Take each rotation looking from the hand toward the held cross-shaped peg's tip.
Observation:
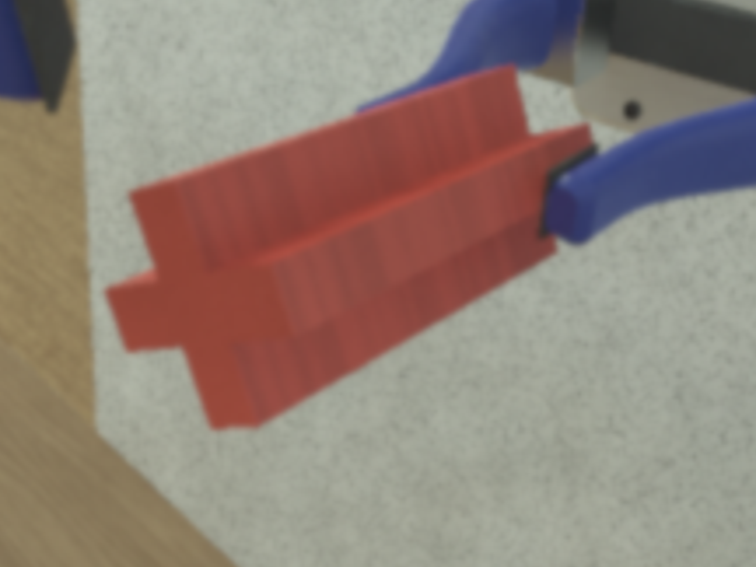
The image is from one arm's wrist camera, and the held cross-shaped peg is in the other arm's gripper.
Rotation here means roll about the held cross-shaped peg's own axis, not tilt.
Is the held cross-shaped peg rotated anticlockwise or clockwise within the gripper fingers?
clockwise
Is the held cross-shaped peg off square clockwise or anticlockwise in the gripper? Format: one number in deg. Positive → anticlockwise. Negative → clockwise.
-26
